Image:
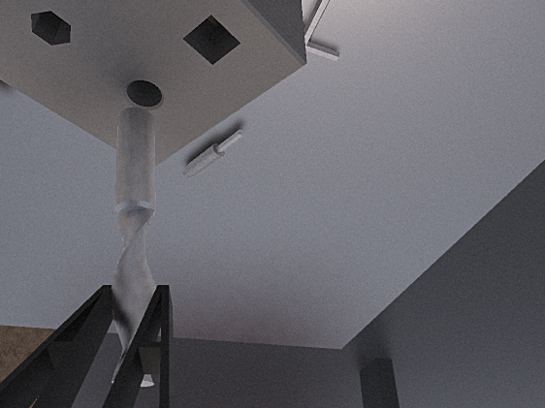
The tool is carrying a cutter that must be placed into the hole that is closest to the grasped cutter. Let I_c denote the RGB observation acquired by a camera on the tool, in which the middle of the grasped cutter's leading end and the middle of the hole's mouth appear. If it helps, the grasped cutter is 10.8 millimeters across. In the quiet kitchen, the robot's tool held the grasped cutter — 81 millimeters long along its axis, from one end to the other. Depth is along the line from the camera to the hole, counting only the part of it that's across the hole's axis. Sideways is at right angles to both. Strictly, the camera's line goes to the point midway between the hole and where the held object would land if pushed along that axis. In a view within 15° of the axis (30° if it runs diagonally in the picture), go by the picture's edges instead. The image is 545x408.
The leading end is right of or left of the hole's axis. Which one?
left
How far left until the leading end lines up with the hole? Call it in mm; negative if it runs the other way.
-1
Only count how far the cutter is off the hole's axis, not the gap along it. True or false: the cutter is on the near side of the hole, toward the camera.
True
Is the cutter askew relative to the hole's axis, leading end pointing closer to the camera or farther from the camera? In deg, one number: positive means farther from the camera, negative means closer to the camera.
0.0
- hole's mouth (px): [144, 95]
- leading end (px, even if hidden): [136, 117]
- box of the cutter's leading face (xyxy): [121, 107, 150, 127]
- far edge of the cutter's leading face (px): [134, 126]
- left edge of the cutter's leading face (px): [121, 115]
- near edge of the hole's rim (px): [146, 83]
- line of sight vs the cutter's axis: 45.3°
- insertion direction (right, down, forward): [-0.05, -0.81, 0.59]
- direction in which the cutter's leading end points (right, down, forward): [-0.17, -0.83, 0.53]
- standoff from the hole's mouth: 12 mm
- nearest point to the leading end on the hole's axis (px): [138, 121]
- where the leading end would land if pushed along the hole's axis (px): [142, 91]
